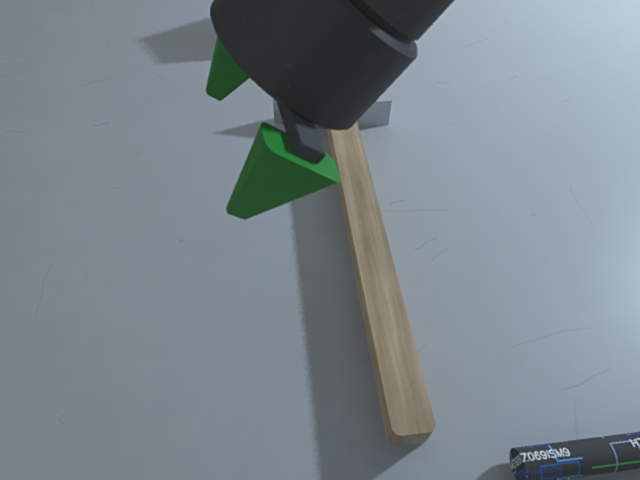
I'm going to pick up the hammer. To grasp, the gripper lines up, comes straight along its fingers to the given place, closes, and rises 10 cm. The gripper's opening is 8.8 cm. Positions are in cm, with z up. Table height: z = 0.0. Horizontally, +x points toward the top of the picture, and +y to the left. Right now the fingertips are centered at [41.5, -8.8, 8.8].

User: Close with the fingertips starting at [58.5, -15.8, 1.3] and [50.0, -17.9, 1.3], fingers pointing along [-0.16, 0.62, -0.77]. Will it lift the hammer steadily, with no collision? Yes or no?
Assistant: Yes
